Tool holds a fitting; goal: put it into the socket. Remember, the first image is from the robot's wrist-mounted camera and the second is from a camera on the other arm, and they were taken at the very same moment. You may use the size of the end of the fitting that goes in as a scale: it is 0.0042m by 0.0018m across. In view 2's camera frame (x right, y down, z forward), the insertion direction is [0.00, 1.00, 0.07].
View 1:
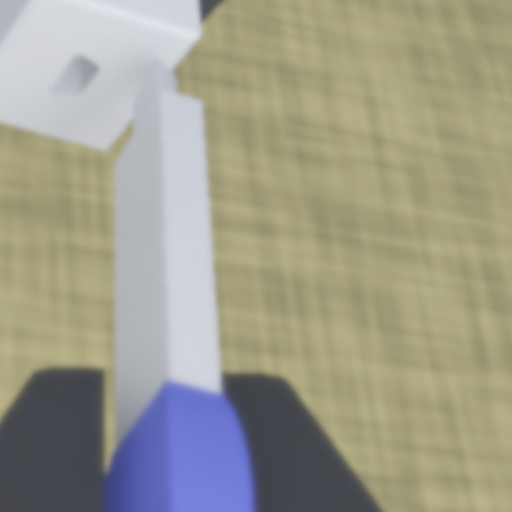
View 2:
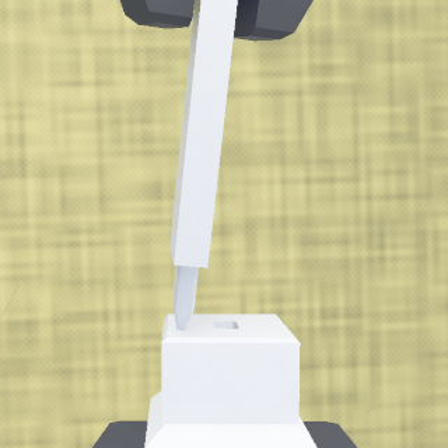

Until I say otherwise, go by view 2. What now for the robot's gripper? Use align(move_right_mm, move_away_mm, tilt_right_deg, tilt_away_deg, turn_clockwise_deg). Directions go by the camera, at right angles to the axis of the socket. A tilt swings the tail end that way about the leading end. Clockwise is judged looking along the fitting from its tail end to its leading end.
align(4.3, 3.7, -6, 7, 4)
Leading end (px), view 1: (155, 67)
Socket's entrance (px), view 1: (76, 77)
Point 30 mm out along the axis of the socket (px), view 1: (86, 475)
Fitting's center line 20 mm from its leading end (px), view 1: (162, 287)
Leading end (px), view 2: (180, 327)
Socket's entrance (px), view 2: (225, 325)
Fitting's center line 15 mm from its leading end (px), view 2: (197, 167)
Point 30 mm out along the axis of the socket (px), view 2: (227, 11)
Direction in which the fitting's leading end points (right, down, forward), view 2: [-0.10, 0.98, 0.19]
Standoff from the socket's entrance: 0 mm
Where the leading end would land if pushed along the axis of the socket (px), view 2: (180, 330)
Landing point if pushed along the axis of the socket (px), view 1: (154, 64)
